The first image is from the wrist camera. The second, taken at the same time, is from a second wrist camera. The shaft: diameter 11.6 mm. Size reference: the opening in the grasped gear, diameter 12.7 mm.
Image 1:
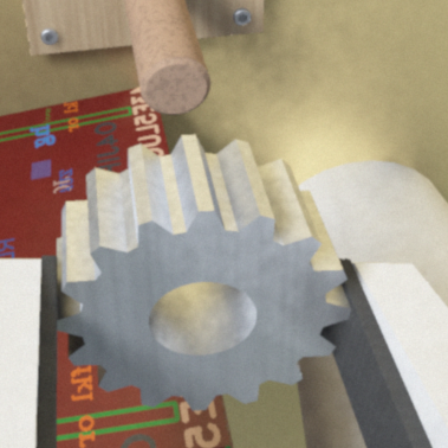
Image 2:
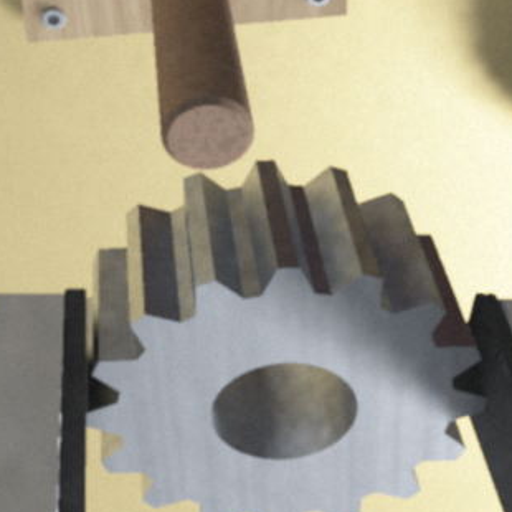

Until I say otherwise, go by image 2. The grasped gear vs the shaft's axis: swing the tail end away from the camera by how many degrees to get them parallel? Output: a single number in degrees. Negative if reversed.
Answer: -0.4
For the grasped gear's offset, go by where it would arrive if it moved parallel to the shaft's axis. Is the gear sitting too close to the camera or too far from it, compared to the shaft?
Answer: Too close
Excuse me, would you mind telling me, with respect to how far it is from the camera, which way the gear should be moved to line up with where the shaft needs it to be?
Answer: Farther from the camera
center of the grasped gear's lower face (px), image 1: (186, 237)
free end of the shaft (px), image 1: (176, 89)
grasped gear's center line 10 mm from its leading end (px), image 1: (198, 300)
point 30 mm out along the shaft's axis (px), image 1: (210, 225)
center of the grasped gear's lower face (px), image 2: (262, 297)
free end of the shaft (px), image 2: (208, 138)
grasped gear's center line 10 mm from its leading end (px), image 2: (278, 385)
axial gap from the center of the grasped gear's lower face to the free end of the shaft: 28.5 mm
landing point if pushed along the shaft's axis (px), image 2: (231, 114)
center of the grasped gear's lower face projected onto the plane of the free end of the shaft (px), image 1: (159, 107)
